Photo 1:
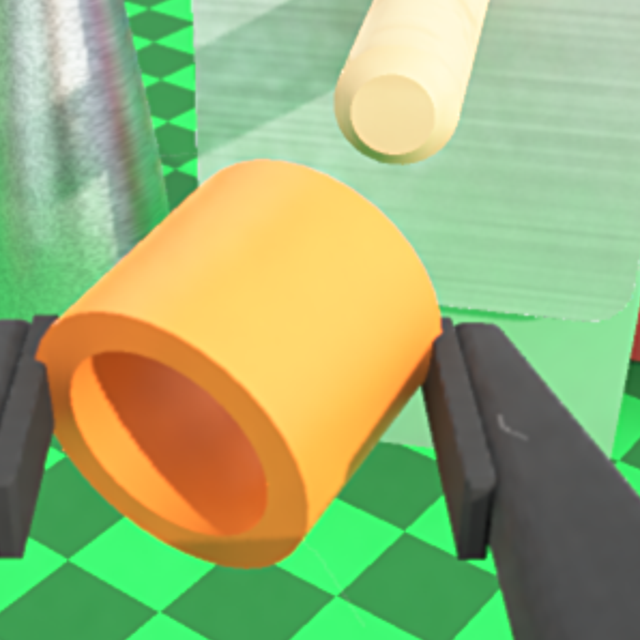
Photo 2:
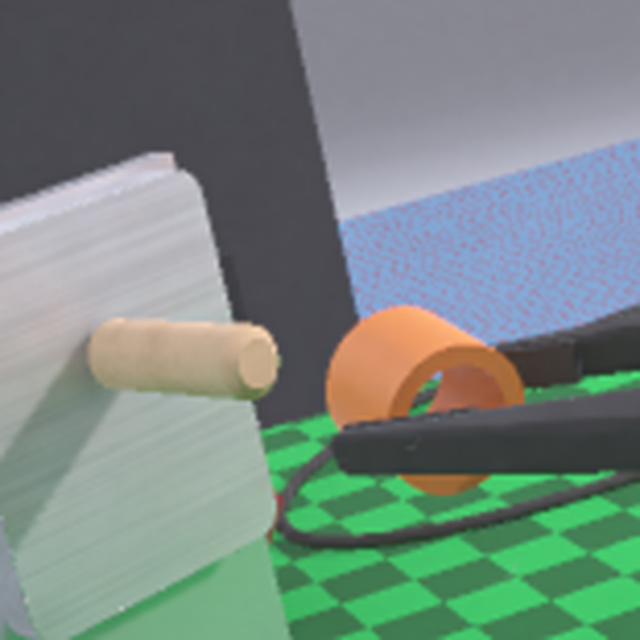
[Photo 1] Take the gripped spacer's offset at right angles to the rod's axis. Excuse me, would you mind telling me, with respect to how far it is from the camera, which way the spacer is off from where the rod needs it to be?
Too far from the camera

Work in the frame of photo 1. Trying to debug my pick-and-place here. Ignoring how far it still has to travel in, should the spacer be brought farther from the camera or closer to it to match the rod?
Closer

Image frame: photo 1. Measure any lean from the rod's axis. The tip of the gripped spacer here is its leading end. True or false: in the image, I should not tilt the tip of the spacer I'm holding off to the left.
False

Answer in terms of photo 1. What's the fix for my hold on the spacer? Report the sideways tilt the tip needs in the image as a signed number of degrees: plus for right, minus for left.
-16°

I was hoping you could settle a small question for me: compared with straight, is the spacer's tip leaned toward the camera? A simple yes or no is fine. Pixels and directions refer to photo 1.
Yes

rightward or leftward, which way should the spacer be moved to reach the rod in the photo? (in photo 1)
rightward

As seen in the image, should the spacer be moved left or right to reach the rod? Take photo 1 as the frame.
Right

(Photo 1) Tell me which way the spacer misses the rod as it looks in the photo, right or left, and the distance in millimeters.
Left, 1.6 millimeters
